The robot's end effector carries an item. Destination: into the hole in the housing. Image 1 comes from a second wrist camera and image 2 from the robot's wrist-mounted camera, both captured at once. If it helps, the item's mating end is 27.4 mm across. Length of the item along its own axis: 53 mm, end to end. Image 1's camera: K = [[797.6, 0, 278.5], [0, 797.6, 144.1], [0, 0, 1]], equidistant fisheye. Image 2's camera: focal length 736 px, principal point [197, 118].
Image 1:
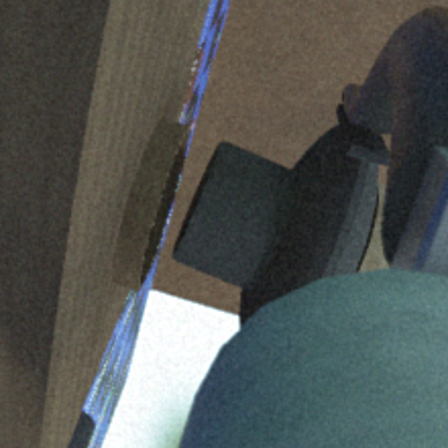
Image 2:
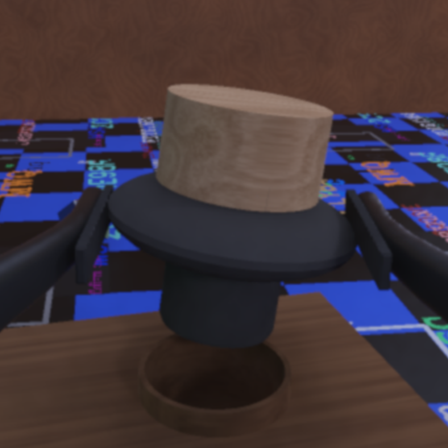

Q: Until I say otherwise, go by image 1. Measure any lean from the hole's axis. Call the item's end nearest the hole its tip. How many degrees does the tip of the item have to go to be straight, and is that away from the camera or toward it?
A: 6°, away from the camera
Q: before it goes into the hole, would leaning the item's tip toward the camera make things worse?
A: yes
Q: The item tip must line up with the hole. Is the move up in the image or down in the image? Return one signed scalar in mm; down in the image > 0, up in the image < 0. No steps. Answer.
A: +4
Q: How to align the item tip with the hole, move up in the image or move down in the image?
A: Down
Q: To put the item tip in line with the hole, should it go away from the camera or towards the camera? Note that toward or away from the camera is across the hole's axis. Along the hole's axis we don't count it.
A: Towards
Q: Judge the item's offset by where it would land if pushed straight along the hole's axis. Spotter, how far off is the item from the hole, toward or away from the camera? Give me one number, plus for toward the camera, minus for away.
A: -11 mm
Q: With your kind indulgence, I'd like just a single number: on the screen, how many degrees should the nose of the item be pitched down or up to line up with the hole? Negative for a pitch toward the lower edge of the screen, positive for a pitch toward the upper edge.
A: -6°
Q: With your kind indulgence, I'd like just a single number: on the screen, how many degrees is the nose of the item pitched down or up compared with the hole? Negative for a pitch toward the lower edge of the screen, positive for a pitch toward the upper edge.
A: +6°
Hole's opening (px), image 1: [164, 208]
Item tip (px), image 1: [195, 199]
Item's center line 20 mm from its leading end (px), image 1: [282, 235]
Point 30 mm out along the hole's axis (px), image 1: [311, 253]
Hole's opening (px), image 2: [214, 366]
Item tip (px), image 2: [215, 321]
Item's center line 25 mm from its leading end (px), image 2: [231, 220]
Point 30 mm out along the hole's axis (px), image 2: [217, 240]
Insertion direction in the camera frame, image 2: [-0.01, 0.97, 0.22]
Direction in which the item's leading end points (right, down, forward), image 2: [-0.14, 0.98, 0.17]
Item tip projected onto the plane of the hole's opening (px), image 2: [215, 339]
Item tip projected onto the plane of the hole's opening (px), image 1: [174, 192]
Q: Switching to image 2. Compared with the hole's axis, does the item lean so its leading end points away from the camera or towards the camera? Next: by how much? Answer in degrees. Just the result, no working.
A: 4° towards
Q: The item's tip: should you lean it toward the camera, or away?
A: away
